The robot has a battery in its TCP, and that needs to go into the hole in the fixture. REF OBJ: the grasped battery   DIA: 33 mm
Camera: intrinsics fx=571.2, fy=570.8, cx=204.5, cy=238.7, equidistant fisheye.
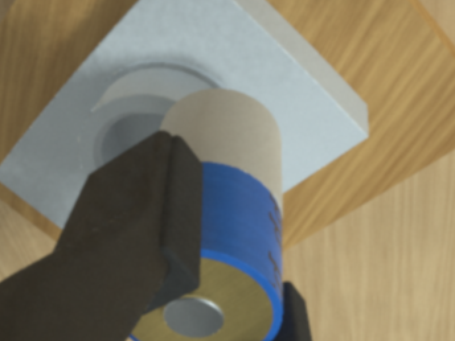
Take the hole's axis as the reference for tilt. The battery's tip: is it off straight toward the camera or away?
Away, by 4°.
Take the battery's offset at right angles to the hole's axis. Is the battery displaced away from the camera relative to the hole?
No
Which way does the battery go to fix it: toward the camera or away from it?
Away from the camera, 21.5 mm.
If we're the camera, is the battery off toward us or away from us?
toward us
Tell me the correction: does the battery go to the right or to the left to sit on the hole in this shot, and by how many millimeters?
To the left, 15.2 millimeters
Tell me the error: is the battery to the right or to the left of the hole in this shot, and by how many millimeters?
To the right, 15.2 millimeters
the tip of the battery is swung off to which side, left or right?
left
